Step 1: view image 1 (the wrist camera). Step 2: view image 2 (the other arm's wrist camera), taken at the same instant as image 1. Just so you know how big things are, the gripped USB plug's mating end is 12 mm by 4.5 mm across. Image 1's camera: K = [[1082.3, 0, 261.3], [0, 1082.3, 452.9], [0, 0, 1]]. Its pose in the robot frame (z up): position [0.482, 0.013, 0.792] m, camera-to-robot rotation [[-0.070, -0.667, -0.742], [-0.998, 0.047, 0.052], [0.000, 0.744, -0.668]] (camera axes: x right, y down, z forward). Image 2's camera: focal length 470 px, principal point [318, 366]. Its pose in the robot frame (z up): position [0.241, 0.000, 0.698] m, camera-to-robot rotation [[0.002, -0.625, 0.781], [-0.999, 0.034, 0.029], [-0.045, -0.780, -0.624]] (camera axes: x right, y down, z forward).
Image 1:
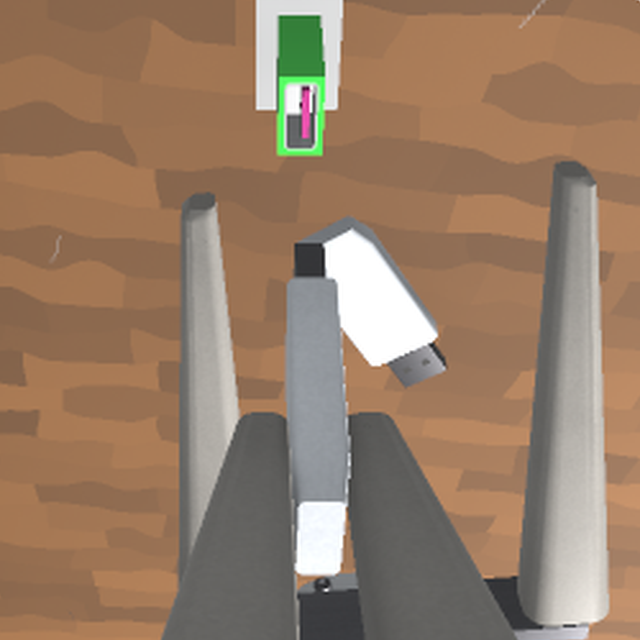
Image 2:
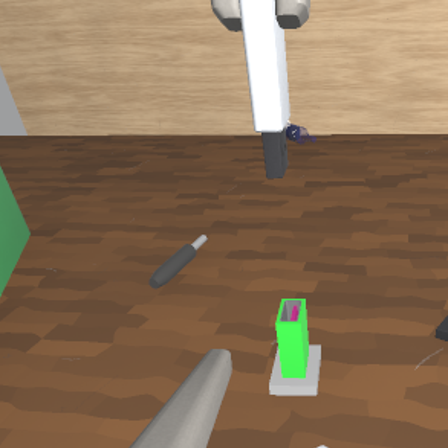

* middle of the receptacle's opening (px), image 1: [301, 117]
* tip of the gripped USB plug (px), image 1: [308, 273]
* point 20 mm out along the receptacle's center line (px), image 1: [303, 180]
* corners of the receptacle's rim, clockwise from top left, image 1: [287, 85], [316, 85], [314, 147], [286, 147]
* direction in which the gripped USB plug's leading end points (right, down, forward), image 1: [0.00, -0.74, 0.67]
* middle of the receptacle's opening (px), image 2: [291, 310]
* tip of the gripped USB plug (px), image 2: [277, 172]
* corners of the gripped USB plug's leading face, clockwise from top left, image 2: [272, 166], [288, 165], [283, 178], [266, 179]
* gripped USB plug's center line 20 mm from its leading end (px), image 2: [269, 89]
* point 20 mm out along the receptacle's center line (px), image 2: [285, 255]
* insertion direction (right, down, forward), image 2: [0.04, 0.78, 0.62]
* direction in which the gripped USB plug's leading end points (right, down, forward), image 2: [0.04, 0.78, 0.62]
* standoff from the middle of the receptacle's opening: 45.1 mm
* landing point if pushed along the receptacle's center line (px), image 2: [291, 310]
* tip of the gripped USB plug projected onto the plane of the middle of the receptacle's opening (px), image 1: [301, 117]
